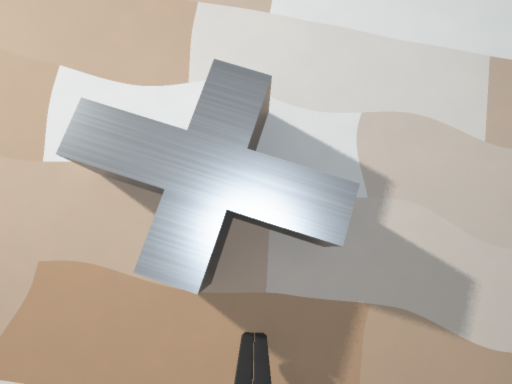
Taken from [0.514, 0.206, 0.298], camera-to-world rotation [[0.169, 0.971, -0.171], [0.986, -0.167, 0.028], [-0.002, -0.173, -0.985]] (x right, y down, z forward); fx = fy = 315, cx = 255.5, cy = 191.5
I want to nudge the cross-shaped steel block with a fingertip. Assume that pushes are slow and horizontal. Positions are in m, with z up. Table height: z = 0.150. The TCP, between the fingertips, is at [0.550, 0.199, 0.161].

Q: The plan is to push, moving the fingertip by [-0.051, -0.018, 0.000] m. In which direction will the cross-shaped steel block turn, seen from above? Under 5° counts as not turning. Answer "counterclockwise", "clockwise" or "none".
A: clockwise

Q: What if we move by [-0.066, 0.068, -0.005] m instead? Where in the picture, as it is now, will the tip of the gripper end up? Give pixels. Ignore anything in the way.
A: [374, 160]

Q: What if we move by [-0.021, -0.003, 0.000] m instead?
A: [237, 288]

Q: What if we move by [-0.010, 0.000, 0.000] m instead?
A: [249, 312]

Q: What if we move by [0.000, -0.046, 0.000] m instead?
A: [141, 359]
